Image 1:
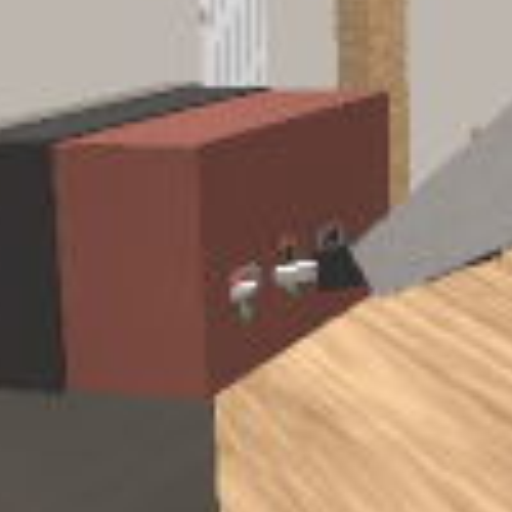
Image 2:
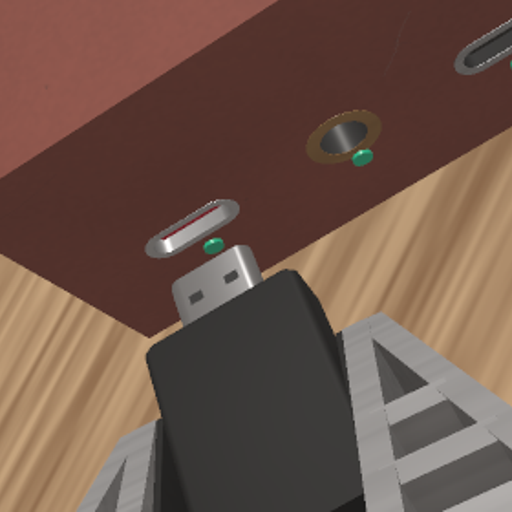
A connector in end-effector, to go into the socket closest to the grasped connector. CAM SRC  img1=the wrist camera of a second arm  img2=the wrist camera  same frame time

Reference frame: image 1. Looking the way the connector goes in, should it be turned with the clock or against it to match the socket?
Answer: Against it
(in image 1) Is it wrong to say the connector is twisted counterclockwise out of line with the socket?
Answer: Yes
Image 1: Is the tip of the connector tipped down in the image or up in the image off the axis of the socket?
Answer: down
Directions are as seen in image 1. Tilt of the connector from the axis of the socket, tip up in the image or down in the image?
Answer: down
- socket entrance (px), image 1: (244, 282)
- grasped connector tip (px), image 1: (284, 274)
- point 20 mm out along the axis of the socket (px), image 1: (379, 290)
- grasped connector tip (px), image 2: (210, 268)
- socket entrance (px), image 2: (192, 229)
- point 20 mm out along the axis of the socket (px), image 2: (259, 416)
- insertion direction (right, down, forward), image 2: [-0.29, -0.72, 0.63]
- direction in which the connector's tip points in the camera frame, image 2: [-0.24, -0.57, 0.79]
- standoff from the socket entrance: 6 mm
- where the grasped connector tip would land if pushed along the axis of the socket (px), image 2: (193, 219)
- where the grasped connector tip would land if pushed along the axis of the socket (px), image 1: (246, 272)
